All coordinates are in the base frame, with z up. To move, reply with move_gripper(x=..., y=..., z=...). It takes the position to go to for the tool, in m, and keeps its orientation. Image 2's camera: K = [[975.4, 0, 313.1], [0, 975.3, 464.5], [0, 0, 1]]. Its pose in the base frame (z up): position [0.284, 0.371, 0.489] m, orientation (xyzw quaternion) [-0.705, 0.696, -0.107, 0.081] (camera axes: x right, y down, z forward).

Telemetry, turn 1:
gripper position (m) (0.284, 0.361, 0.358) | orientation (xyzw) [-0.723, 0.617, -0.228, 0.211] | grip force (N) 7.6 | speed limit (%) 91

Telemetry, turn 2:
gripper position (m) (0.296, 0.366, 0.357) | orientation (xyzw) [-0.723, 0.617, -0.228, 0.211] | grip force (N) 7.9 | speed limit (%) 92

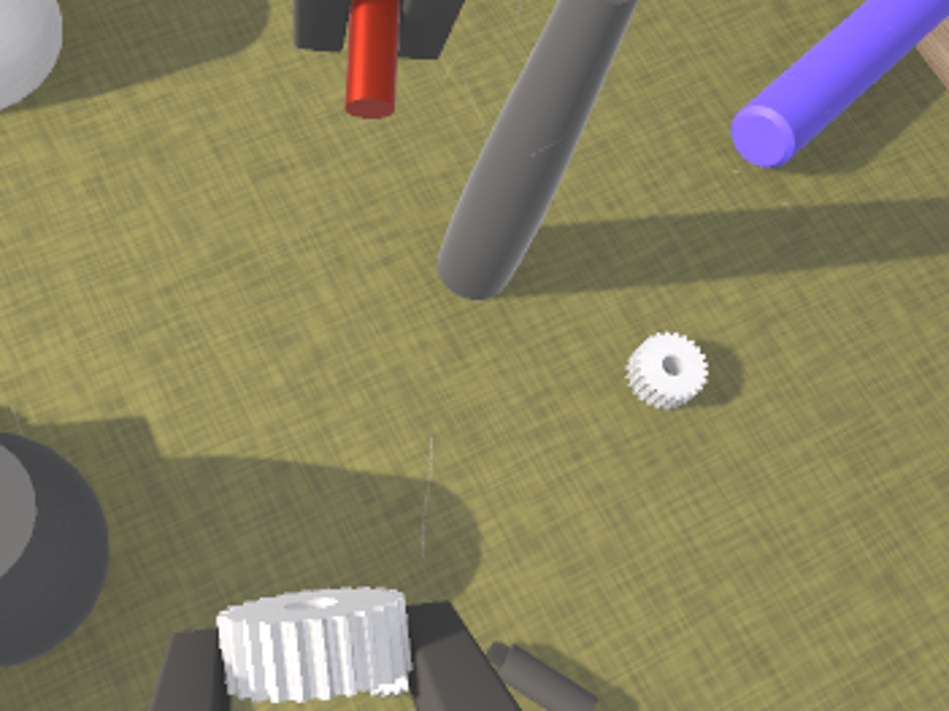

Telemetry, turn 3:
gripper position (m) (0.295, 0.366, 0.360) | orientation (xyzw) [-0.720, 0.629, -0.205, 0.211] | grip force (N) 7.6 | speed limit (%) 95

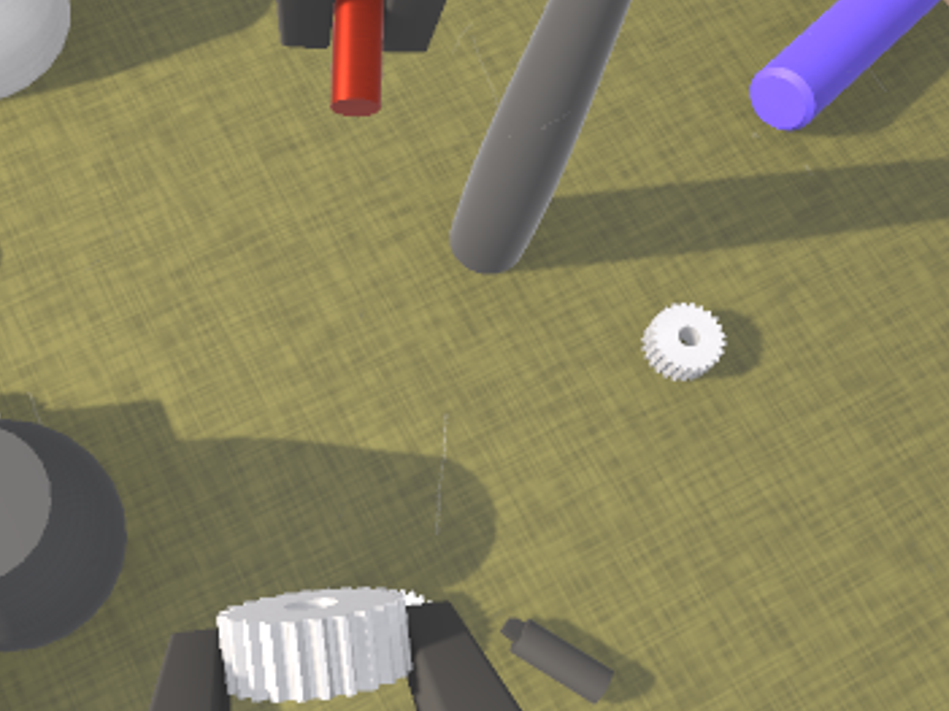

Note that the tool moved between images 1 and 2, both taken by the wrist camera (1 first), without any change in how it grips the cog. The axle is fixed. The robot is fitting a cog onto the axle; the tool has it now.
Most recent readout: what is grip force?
7.6 N

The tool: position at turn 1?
(0.284, 0.361, 0.358)

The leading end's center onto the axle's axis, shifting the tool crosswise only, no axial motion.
move_gripper(x=0.297, y=0.362, z=0.354)
